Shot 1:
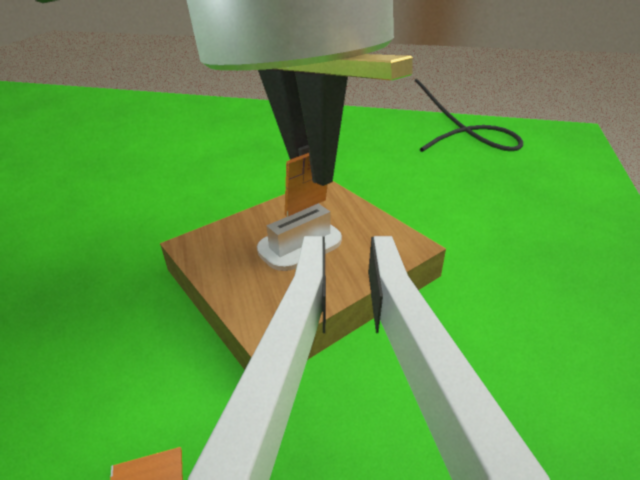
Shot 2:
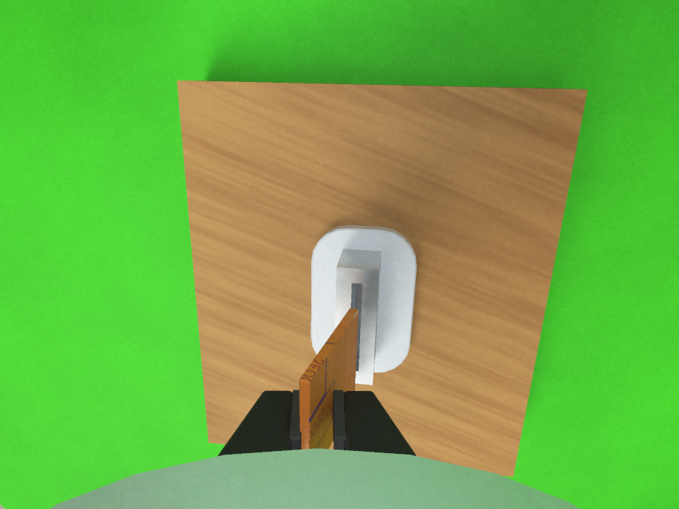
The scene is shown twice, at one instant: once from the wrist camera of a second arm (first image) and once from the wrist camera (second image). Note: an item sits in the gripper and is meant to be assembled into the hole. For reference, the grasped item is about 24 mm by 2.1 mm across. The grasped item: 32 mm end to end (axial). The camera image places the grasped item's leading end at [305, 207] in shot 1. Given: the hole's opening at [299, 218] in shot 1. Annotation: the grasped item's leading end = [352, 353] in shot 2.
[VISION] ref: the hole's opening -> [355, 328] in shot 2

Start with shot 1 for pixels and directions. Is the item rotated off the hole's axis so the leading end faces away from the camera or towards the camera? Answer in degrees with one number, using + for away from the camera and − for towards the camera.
9.3

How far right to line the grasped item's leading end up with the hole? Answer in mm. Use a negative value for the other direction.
-3.5

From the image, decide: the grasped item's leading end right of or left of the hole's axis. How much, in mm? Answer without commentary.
Right, 3.5 mm

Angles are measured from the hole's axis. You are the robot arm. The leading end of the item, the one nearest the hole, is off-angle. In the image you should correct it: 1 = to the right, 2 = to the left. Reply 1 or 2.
1

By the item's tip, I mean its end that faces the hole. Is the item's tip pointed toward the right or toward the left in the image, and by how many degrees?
Toward the left, 5.5°

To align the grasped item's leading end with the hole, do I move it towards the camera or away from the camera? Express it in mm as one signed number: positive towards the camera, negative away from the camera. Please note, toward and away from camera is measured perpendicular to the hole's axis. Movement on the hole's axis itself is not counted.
2.3

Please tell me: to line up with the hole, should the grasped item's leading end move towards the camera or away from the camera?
Towards

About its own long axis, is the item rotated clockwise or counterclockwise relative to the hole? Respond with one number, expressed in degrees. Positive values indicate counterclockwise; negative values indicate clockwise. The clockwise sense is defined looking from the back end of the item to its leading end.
0.0

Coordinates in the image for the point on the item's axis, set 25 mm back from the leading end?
[308, 166]

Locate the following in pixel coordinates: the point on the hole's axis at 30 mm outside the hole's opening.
[295, 164]

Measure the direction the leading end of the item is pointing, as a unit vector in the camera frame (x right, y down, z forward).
[-0.08, 0.70, 0.71]

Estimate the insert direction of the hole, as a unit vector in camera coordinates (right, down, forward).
[0.02, 0.80, 0.60]

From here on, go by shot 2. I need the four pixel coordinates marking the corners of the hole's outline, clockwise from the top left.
[351, 282], [362, 283], [358, 371], [348, 370]

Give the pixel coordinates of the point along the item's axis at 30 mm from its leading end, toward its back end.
[308, 430]

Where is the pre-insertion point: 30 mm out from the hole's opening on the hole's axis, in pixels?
[341, 402]

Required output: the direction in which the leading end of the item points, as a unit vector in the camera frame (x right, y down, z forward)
[0.32, -0.32, 0.89]

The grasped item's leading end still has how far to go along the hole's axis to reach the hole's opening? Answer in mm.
4.7 mm

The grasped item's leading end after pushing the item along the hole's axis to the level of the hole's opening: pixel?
[354, 343]

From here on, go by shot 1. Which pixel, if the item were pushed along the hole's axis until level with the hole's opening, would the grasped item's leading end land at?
[305, 215]
